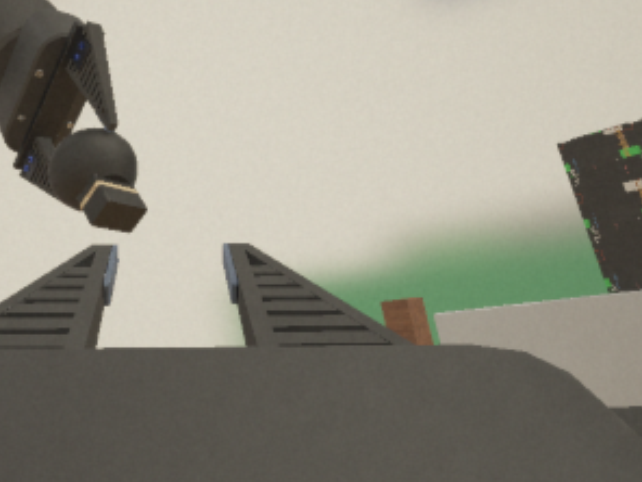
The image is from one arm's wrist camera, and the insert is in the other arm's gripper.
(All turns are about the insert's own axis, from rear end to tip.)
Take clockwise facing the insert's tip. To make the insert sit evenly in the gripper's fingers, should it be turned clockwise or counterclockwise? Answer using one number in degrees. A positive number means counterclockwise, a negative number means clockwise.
8
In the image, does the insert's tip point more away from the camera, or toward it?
Toward
